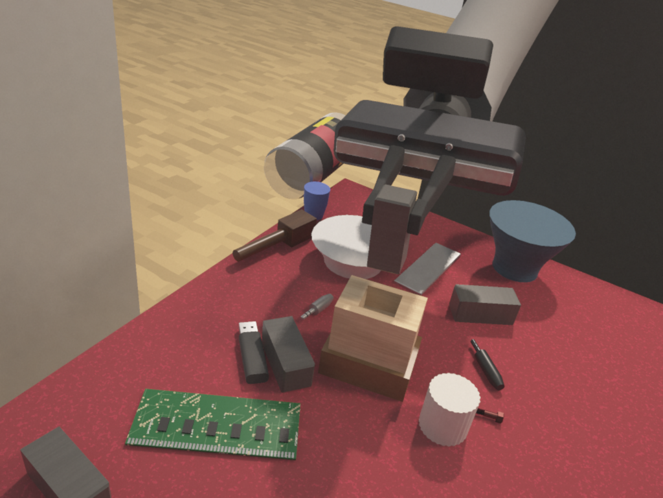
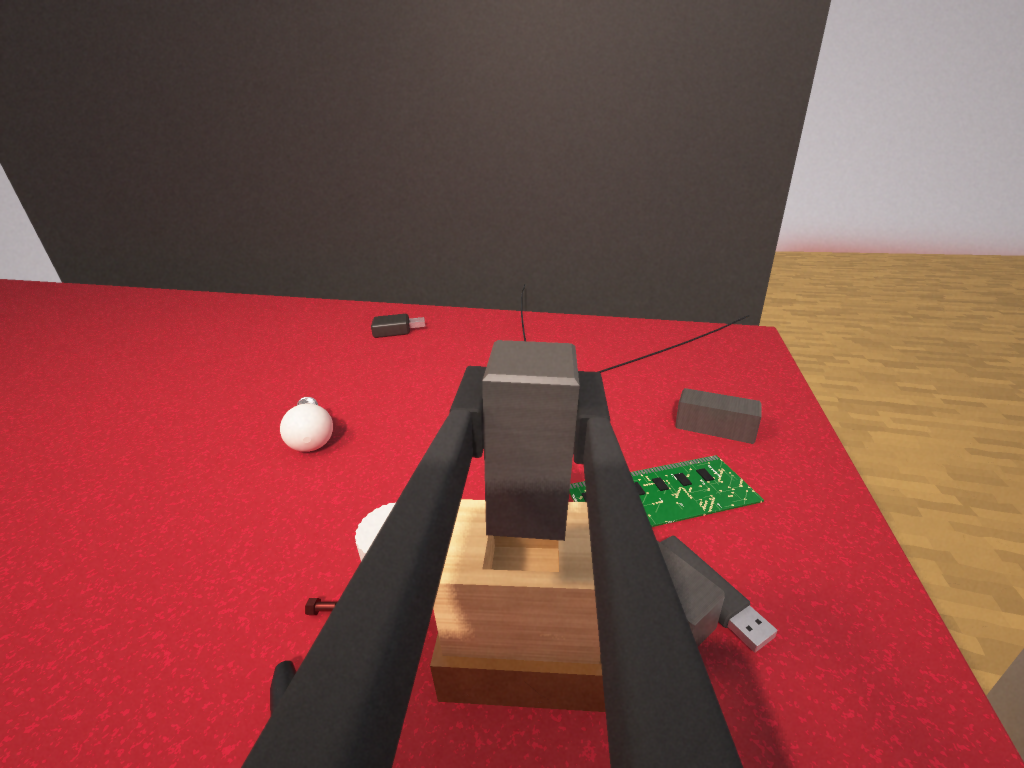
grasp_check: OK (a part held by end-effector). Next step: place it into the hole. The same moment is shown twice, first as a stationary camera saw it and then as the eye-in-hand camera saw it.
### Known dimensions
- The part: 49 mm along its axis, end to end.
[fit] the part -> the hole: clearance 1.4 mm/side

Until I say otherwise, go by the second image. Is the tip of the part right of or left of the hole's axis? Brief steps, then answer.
Lower end at (527, 511), hole at (522, 540)
Gap along the axis ≈ 22.2 mm
Pushed straight in, it lands at (529, 566)
Its miss has a component of 5.5 px right
Scale that way ≈ 3.16 px/mm
Offset = 5.5 / 3.16 = 1.7 mm
=> Right

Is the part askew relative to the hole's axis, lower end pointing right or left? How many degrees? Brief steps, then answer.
Lower end at (527, 511)
30 mm back along its center line: (530, 423)
If it were straight, that would be at (523, 422)
The difference has a component of 6.7 px right
At about 3.97 px/mm, that's 6.7 / 3.97 = 1.7 mm
Its back end leans asin(1.7 / 30) = 3° that way, so its lower end points left
=> Left, 3 deg

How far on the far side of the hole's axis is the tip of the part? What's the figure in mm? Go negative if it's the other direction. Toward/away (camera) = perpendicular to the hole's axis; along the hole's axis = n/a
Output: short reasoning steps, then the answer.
The second image: lower end at (527, 511), hole at (522, 540)
The first image: lower end at (386, 263), hole at (380, 300)
Let g be the gap along the axis, d the offset away from the second image's camera, and s the offset to the right in the second image
s ≈ 1.7 mm
In the second image it looks 7.5 mm out along the axis: 0.68 g + 0.74 d - 0.01 s = 7.5
In the first image it looks 23.7 mm out along the axis: 0.78 g - 0.62 d + 0.02 s = 23.7
Solving: g = 22.2 mm, d = -10.2 mm
=> -10.2

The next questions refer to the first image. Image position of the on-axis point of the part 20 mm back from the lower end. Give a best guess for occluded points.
(390, 235)

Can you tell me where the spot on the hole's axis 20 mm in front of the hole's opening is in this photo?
(386, 275)

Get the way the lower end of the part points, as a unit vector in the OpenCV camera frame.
[-0.07, 0.84, 0.54]

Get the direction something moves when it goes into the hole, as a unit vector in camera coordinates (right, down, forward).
[-0.12, 0.82, 0.56]

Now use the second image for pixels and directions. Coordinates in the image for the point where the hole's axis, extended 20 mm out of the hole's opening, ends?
(520, 493)

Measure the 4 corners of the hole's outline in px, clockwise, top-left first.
(491, 513), (558, 515), (559, 572), (482, 569)

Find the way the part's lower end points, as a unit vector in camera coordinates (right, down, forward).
[-0.02, 0.88, 0.47]

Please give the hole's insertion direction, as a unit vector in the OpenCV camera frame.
[0.04, 0.89, 0.45]

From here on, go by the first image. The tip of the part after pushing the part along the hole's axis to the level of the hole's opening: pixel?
(380, 290)
